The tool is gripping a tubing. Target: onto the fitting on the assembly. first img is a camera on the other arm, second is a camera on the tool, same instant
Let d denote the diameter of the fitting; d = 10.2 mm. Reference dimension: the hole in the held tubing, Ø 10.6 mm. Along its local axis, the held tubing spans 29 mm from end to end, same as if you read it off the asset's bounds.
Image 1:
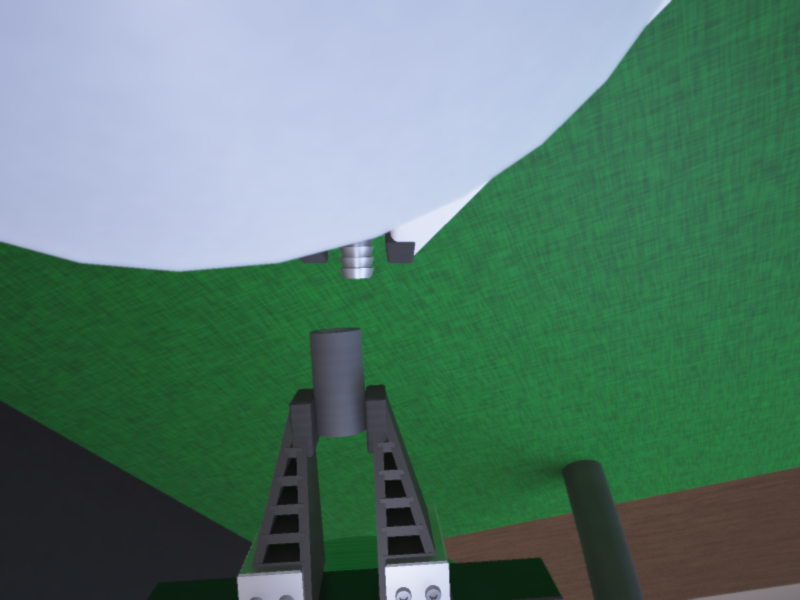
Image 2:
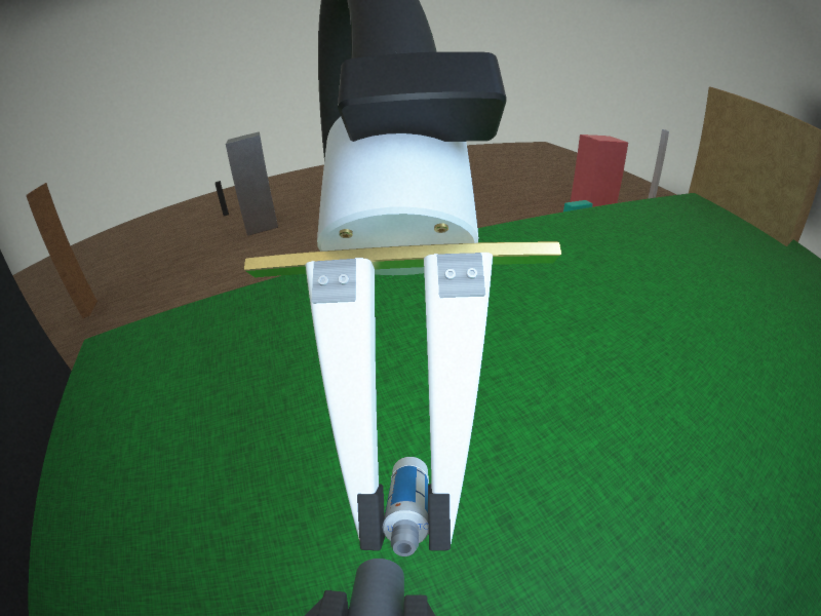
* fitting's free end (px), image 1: [357, 277]
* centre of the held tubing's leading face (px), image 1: [335, 329]
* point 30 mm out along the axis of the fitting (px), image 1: [359, 379]
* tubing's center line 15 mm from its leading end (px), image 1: [338, 380]
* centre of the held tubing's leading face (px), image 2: [380, 575]
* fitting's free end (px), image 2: [404, 548]
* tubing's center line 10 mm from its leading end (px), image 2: [378, 594]
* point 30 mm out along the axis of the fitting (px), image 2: [398, 608]
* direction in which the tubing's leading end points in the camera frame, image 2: [-0.02, 0.08, 1.00]
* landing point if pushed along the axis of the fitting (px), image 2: [384, 547]
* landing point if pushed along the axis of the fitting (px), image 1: [333, 277]

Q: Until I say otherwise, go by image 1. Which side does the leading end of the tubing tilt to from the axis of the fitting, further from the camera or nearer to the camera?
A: further

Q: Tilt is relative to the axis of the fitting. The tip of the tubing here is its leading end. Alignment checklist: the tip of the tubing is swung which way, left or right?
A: left

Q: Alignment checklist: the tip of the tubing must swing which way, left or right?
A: right

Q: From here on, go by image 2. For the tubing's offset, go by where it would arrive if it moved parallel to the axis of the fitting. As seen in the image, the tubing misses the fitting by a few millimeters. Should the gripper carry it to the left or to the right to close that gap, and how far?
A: To the right, 7 mm

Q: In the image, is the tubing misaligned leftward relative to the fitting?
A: Yes

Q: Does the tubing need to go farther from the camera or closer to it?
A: Closer to the camera, by 1 mm.

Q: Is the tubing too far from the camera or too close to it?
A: Too far from the camera, by 1 mm.
